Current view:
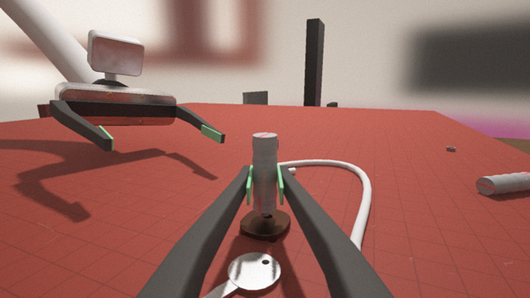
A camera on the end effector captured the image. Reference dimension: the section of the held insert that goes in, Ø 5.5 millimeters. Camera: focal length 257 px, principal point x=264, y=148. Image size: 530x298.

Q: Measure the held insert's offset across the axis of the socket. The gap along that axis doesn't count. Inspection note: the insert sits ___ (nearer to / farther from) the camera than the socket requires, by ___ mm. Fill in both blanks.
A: Nearer to, 2.6 mm

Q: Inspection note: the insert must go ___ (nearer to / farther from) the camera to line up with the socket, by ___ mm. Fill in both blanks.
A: Farther from, 2.6 mm

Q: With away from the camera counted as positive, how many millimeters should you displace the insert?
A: 2.6 mm

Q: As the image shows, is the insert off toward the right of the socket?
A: No

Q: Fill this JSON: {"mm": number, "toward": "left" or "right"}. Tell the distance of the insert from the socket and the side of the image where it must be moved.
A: {"mm": 1.8, "toward": "right"}

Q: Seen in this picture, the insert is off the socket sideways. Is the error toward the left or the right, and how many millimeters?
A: Toward the left, 1.8 mm
